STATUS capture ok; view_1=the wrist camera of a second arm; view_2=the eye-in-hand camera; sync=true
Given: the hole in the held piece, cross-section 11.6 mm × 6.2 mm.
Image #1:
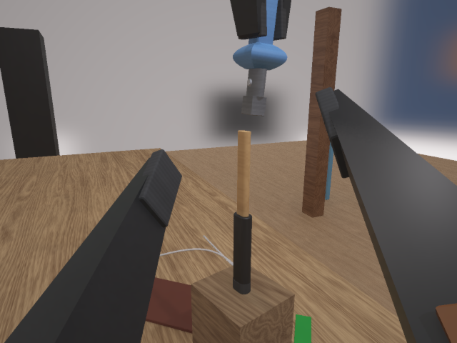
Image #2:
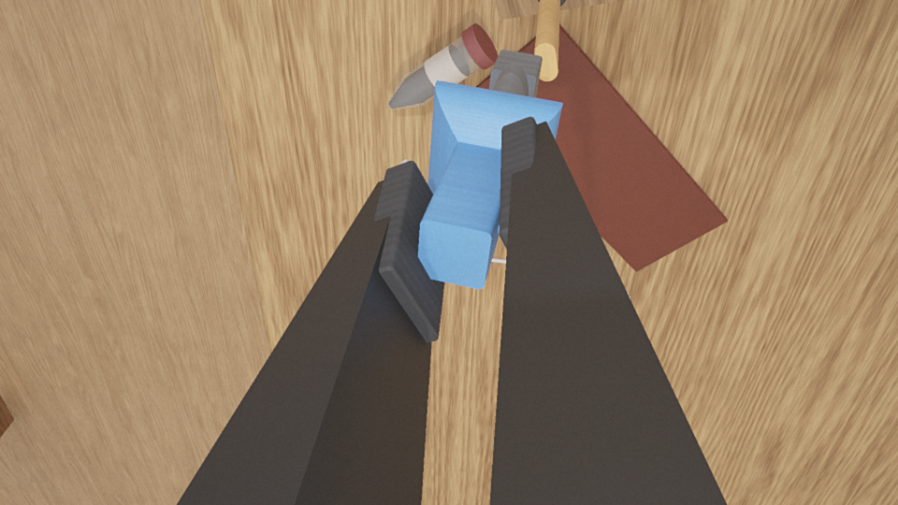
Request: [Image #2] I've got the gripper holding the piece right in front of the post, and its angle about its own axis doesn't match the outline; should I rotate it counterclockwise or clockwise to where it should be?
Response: Rotate it 17° counterclockwise.
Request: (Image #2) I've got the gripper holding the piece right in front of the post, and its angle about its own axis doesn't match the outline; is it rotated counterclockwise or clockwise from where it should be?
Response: It's rotated 17° clockwise from where it should be.
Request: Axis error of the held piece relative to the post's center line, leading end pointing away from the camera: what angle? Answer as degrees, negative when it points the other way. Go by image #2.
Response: 0
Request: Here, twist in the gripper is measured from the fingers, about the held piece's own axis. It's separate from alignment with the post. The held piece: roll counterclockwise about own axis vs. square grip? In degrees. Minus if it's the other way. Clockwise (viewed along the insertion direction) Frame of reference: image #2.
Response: -30
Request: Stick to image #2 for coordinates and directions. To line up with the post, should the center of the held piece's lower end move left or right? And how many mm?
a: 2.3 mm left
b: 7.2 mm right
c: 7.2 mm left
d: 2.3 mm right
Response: b
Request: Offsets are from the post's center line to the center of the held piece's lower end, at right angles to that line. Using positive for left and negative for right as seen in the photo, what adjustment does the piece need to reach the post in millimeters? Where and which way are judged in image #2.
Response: -7.2 mm
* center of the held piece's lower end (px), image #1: [252, 114]
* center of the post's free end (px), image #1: [244, 131]
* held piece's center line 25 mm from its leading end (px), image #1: [256, 79]
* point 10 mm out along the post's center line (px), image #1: [244, 117]
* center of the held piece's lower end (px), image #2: [517, 81]
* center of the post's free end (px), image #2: [546, 62]
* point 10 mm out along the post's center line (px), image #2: [545, 78]
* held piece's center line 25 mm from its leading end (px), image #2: [501, 125]
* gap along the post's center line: 11.5 mm
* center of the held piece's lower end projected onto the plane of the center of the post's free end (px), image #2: [519, 64]
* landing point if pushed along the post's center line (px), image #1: [252, 130]
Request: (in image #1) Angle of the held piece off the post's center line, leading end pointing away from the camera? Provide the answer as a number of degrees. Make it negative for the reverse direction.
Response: -2
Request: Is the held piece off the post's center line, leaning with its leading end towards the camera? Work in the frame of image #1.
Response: yes
